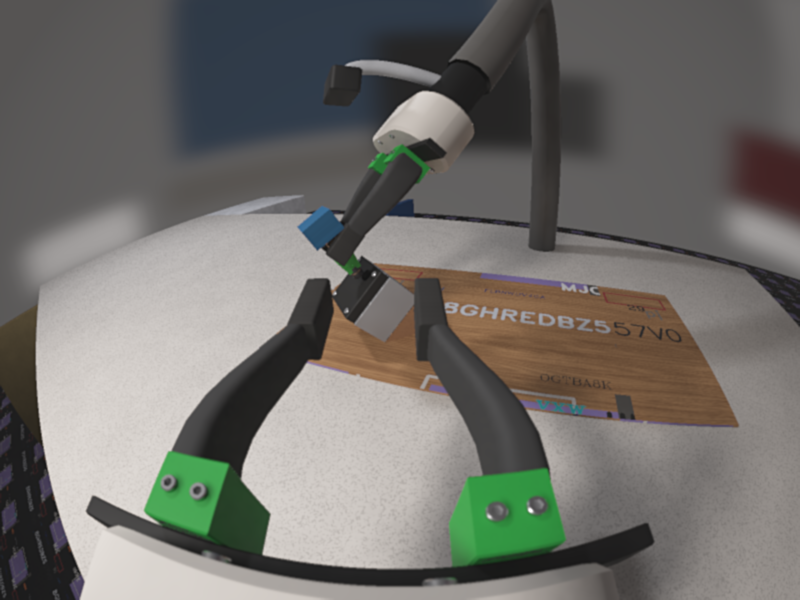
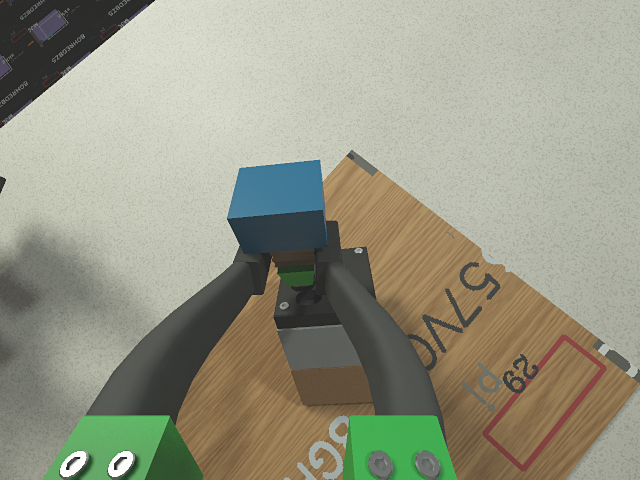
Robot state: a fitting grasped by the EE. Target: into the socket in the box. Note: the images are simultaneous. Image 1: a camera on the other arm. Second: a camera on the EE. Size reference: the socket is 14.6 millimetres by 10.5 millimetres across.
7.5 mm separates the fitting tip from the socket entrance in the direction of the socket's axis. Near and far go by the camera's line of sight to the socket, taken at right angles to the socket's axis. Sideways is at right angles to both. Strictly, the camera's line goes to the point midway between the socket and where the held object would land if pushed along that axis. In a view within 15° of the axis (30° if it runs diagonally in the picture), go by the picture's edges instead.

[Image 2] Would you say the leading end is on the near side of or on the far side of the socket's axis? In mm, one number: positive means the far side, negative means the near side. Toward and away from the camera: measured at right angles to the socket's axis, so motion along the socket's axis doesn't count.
3.8
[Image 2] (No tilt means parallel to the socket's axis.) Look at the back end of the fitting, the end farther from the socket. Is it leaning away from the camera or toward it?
Toward it
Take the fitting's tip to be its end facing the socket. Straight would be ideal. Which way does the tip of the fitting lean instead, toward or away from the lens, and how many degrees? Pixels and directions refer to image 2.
Away from the lens, 14°
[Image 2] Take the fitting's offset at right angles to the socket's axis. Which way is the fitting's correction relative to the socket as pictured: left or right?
Right
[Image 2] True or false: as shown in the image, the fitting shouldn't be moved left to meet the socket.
True
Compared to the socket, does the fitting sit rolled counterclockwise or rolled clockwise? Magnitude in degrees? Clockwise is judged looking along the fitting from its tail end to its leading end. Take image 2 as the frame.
Counterclockwise, 1°
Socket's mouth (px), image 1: (366, 275)
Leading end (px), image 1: (358, 274)
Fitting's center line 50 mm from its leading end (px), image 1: (323, 232)
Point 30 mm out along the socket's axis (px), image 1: (341, 257)
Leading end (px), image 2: (302, 283)
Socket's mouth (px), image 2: (308, 297)
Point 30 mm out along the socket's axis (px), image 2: (298, 254)
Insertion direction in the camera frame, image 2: [0.14, 0.81, 0.58]
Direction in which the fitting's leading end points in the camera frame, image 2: [0.10, 0.64, 0.76]
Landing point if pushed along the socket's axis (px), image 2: (305, 293)
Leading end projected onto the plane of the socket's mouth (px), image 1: (364, 278)
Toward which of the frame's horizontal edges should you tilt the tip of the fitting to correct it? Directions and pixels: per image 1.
Toward the top edge
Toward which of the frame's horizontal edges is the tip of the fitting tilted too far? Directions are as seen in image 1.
Toward the bottom edge
